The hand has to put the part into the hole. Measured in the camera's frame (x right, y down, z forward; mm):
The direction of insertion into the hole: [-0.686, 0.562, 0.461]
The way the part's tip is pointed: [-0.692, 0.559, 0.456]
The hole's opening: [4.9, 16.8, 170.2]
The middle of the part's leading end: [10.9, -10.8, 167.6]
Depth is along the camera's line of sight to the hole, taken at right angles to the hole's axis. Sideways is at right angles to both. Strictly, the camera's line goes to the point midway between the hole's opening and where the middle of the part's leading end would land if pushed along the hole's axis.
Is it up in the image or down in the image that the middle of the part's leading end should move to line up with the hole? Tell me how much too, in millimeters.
down, 17.9 mm
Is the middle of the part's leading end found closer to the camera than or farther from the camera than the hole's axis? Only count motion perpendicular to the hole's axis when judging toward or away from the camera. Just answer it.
farther
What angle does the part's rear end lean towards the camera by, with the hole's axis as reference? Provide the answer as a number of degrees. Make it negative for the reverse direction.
0
